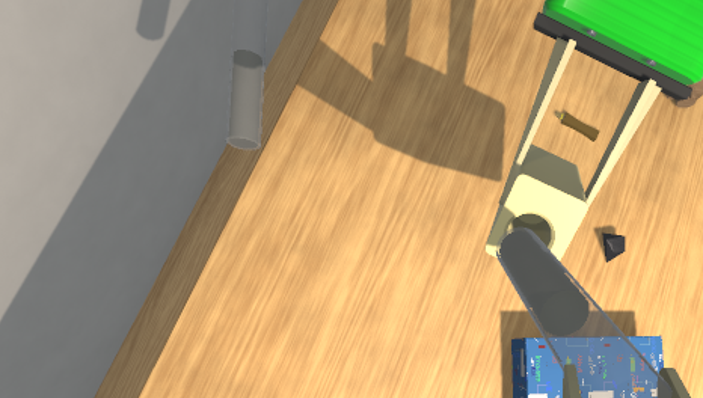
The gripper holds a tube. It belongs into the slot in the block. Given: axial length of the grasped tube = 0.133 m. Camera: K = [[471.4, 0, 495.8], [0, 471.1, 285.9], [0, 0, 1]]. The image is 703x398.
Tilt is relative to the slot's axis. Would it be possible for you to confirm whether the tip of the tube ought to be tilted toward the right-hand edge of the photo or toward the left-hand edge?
It ought to be tilted toward the right-hand edge.
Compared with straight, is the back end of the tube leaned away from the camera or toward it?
Toward the camera
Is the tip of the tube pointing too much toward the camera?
No
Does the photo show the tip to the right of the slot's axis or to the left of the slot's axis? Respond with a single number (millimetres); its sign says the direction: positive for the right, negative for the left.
-5
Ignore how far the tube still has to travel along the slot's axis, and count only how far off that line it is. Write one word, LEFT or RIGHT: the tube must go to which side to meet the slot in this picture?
RIGHT
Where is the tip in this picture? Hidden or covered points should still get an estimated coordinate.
(517, 248)
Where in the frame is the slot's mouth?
(529, 236)
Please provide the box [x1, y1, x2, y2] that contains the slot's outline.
[506, 214, 551, 256]
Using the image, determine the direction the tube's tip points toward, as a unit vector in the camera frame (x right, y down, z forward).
[-0.22, -0.43, 0.88]
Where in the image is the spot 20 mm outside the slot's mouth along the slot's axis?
(527, 248)
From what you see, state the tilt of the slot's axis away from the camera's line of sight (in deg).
20
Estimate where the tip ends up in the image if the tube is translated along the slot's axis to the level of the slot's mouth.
(519, 235)
